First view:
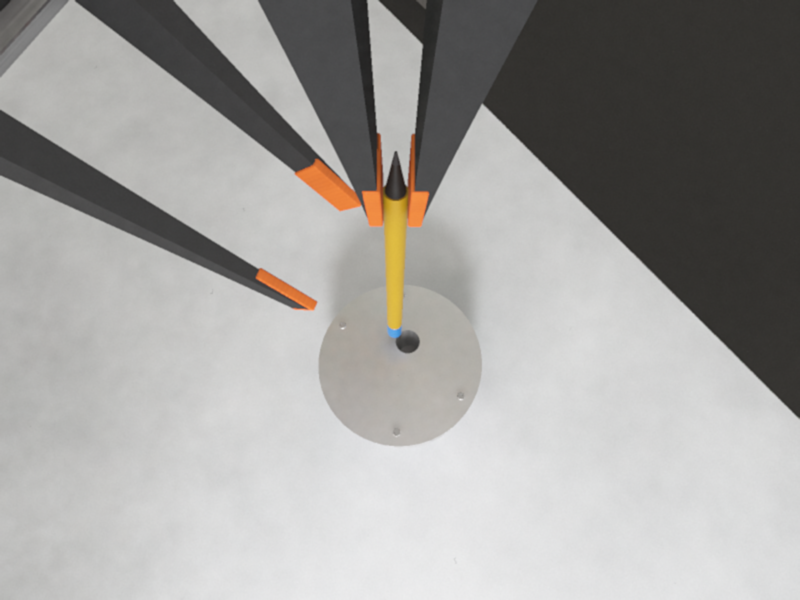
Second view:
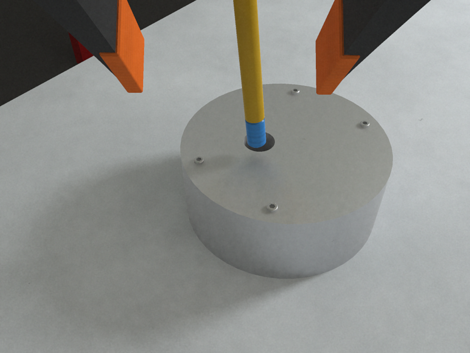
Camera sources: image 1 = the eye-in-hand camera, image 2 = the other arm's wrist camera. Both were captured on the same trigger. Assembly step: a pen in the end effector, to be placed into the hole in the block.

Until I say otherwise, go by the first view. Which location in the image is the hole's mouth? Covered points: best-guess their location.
[407, 341]

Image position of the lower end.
[394, 331]

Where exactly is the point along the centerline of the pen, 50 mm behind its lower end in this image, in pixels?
[394, 295]

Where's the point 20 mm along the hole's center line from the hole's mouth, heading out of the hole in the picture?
[406, 332]

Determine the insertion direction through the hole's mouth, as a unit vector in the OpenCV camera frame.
[0.05, 0.37, 0.93]

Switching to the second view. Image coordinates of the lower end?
[256, 143]

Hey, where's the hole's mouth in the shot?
[259, 141]

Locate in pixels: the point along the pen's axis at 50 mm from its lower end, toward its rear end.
[248, 41]

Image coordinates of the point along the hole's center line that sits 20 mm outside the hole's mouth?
[260, 107]

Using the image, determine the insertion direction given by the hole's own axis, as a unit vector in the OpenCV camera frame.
[0.01, 0.71, 0.71]

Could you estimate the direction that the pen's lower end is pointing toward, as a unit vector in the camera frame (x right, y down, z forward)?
[0.10, 0.73, 0.68]

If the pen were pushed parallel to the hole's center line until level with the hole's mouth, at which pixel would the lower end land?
[256, 153]

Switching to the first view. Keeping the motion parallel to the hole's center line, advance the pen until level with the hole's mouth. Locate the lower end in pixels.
[395, 334]

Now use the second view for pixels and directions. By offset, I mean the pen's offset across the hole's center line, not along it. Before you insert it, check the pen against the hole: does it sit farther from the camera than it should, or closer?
Closer

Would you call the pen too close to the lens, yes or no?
Yes

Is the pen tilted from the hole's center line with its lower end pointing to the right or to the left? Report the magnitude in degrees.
right, 5.3 degrees

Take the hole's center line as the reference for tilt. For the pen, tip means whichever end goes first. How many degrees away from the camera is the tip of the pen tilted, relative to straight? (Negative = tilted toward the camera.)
-1.7°

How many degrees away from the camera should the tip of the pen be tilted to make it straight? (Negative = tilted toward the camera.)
1.7°
